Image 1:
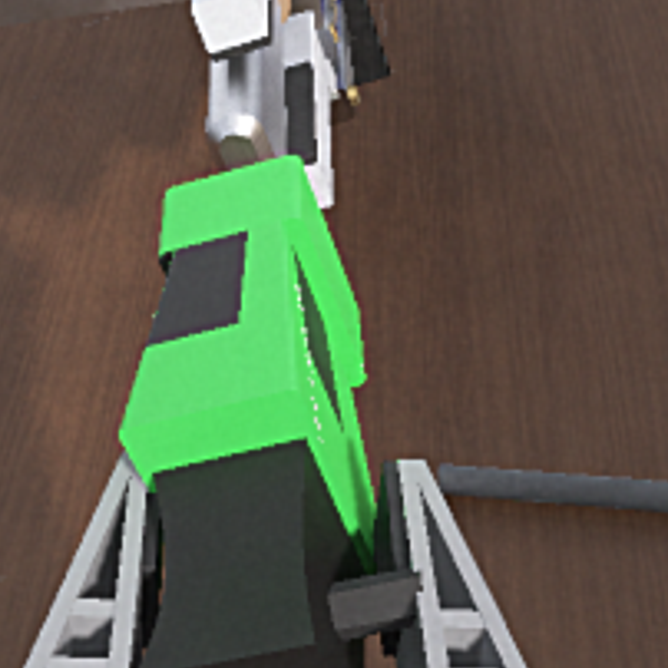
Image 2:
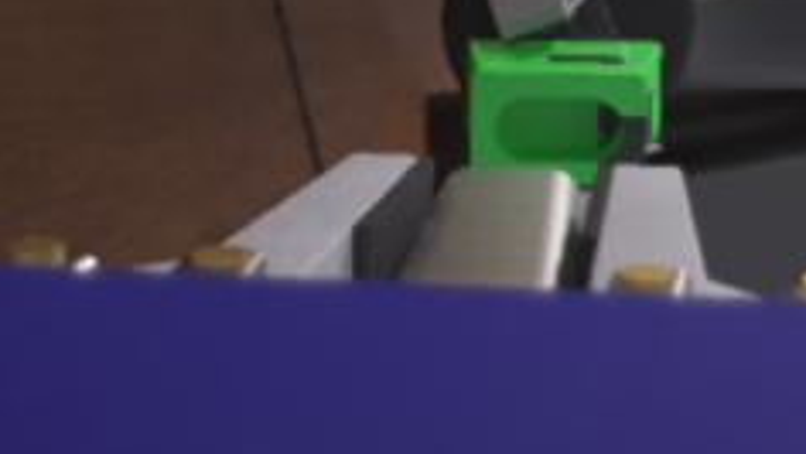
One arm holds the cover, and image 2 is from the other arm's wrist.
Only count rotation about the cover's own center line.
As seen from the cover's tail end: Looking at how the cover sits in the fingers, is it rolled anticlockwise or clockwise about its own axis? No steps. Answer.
Anticlockwise

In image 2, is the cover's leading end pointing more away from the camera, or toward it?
Toward
